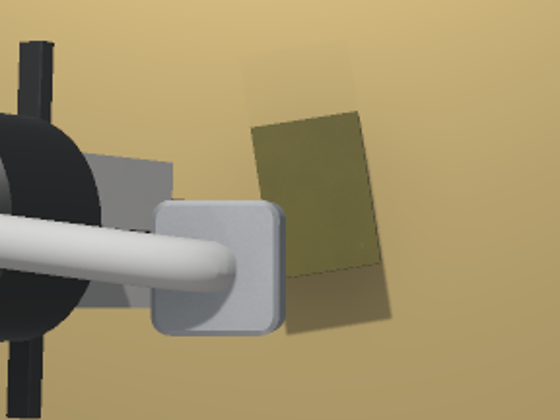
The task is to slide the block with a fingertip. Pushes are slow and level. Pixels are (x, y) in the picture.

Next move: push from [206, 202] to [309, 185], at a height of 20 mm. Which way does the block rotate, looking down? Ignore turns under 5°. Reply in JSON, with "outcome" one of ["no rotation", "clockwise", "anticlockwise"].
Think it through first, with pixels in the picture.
In the picture, it goes mostly right.
The center of mass is at [317, 196].
The push's line passes above the center of mass.
Pushing right, above the center of mass, turns it clockwise.
Answer: {"outcome": "clockwise"}
